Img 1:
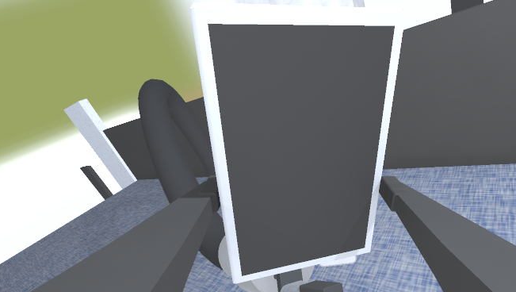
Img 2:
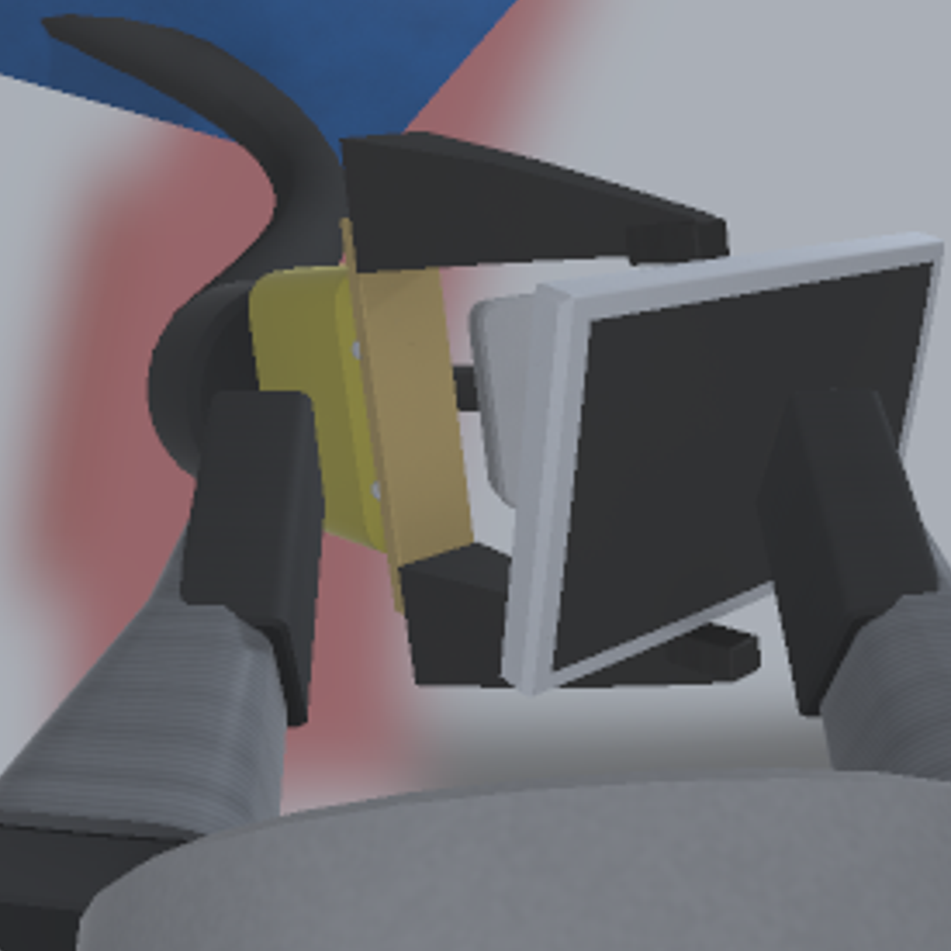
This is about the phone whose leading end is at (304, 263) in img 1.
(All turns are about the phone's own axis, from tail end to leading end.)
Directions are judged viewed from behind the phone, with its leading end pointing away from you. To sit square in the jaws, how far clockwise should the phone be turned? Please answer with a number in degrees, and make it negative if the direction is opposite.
16

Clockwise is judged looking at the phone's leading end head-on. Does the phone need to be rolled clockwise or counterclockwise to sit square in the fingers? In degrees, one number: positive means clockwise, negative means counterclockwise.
-16
